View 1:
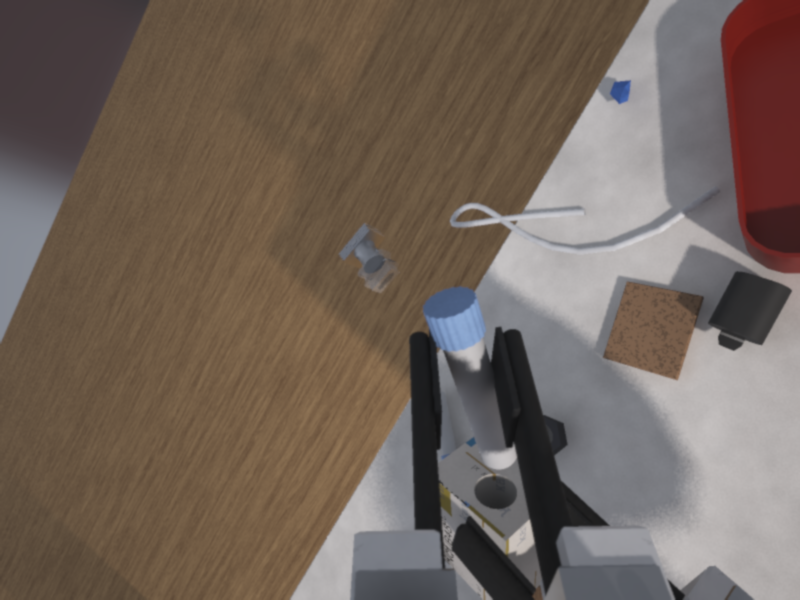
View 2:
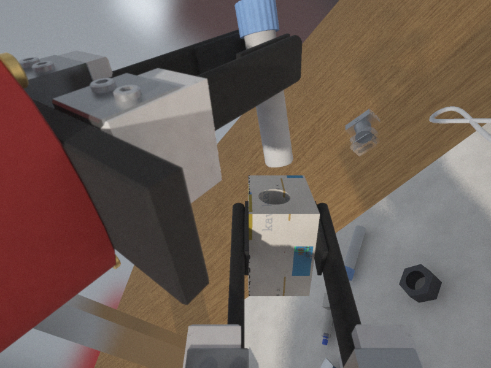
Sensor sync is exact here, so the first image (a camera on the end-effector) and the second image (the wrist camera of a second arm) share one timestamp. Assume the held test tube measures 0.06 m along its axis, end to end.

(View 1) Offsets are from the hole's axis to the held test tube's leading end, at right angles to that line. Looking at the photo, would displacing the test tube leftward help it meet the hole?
Yes

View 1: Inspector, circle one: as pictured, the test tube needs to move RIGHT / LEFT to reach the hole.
Left

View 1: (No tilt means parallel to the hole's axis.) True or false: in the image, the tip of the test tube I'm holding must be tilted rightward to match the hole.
False

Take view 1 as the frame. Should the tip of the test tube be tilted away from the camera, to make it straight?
No

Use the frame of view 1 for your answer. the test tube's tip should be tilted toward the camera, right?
yes
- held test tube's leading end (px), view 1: (500, 455)
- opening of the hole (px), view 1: (495, 490)
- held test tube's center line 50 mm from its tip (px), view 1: (459, 332)
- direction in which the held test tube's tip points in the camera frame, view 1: [0.32, 0.82, 0.48]
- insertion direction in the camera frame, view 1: [0.10, 0.86, 0.50]
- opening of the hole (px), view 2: (274, 196)
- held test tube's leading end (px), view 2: (279, 163)
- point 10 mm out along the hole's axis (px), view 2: (275, 176)
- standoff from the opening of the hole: 16 mm
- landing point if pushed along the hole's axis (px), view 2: (277, 197)
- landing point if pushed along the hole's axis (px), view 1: (499, 489)
